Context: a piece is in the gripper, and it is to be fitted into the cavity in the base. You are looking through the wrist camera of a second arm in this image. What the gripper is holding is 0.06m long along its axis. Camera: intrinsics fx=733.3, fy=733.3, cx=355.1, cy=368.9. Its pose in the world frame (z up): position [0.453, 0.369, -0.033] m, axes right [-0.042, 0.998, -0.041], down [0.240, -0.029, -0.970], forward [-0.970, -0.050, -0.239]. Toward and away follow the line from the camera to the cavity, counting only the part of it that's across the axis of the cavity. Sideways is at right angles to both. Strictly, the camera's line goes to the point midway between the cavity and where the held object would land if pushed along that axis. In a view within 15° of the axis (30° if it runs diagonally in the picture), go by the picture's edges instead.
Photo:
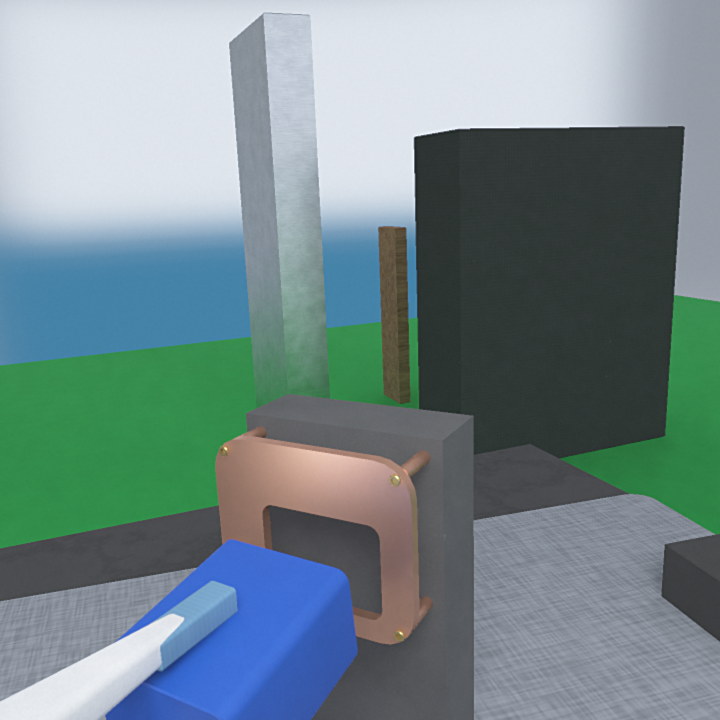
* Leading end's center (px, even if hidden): (290, 596)
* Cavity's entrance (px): (320, 561)
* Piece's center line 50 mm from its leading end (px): (189, 710)
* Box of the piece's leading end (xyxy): [225, 537, 358, 658]
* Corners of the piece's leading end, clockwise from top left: (225, 537), (347, 571), (358, 658), (241, 618)
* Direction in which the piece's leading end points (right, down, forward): [0.49, -0.38, 0.79]
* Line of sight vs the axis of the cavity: 43°
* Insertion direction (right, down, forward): [0.49, -0.23, 0.84]
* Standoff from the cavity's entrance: 24 mm
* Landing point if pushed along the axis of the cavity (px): (328, 563)

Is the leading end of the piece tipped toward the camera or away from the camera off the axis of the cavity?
Toward

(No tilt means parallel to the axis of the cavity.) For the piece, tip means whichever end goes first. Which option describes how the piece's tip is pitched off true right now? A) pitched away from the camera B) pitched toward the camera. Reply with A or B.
B

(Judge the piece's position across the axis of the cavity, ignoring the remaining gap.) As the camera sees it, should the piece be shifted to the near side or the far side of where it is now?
the far side

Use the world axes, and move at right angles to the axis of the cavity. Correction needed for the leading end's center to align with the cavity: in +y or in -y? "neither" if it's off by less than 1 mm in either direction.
-y

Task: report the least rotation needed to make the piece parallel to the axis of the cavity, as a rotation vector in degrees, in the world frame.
[-4, -8, 1]

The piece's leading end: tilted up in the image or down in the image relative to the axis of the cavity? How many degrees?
Up, 6°

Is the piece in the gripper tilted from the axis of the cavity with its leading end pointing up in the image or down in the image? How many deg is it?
Up, 6°

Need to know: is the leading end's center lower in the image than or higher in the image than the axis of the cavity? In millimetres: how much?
Lower, 2 mm

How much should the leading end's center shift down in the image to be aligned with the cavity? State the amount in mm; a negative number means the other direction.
-2

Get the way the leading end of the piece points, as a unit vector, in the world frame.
[-0.88, 0.46, 0.16]
